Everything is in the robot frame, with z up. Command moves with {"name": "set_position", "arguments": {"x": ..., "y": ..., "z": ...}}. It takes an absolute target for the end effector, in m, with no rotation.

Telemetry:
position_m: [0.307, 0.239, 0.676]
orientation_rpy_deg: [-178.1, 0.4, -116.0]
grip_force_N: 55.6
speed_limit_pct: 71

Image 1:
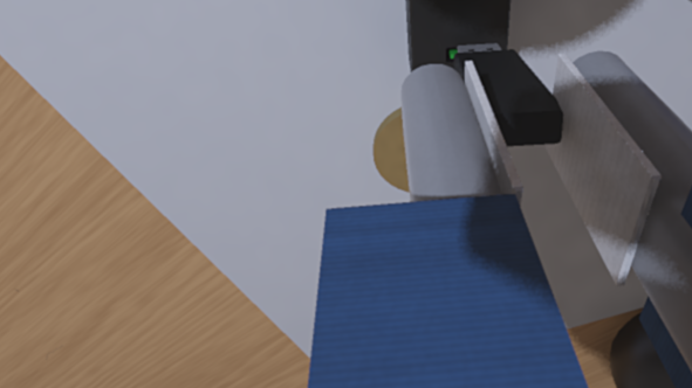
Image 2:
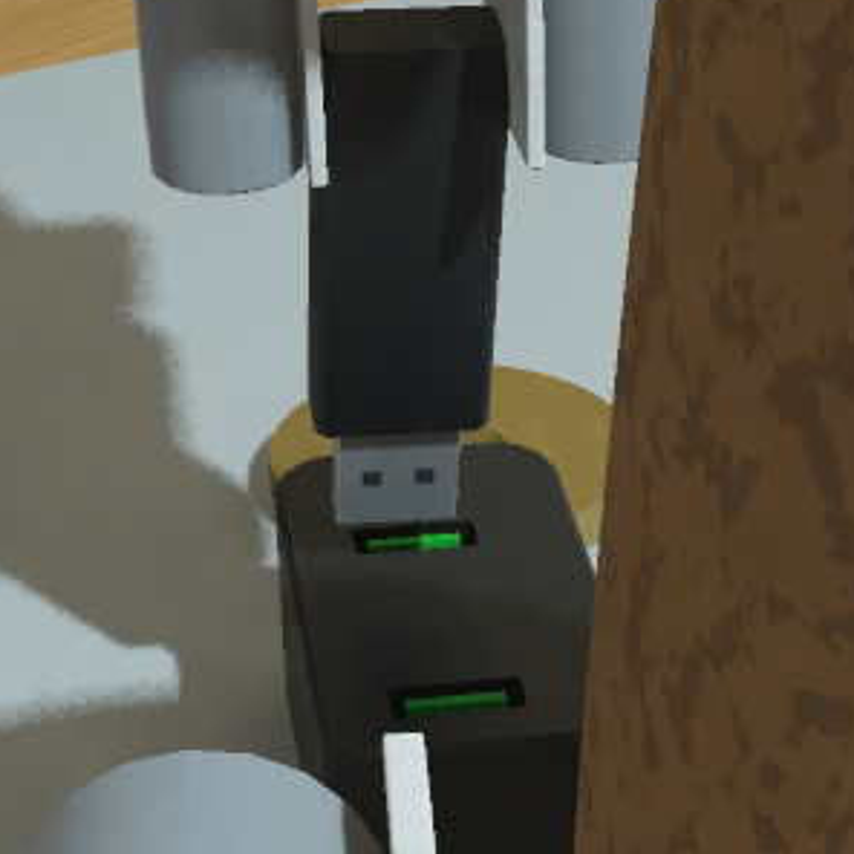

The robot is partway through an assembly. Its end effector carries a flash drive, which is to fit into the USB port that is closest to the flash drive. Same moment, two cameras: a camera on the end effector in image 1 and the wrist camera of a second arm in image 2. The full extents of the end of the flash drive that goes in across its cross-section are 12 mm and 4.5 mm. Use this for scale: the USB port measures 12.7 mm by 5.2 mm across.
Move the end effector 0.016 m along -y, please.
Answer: {"name": "set_position", "arguments": {"x": 0.307, "y": 0.223, "z": 0.676}}
